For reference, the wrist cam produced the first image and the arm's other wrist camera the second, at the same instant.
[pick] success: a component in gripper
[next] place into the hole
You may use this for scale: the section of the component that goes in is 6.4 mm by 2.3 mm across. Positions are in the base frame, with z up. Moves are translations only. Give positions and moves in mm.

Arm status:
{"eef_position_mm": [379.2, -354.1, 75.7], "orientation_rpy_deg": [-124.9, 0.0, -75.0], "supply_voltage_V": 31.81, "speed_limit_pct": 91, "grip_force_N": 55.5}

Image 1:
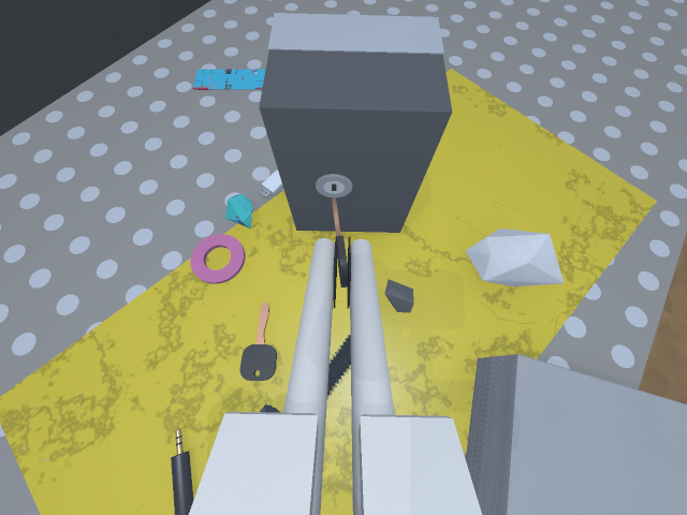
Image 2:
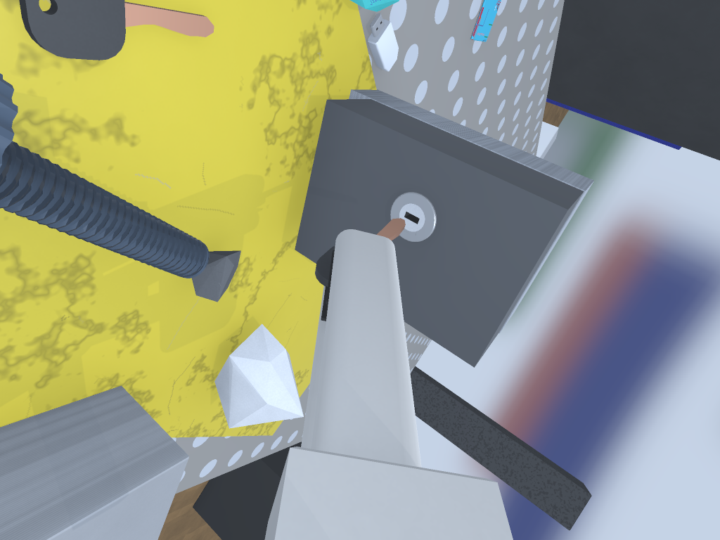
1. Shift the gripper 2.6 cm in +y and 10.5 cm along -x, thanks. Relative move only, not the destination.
[-105.0, 26.0, 0.0]
